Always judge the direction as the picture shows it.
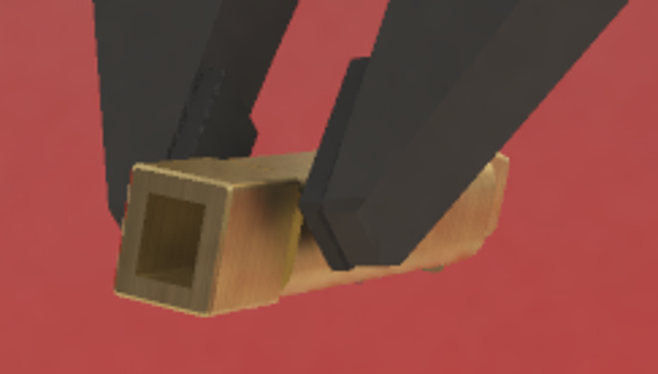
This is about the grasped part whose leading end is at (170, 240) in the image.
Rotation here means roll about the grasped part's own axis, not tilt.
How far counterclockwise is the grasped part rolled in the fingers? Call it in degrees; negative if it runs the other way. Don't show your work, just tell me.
-13
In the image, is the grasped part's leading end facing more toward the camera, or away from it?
Toward
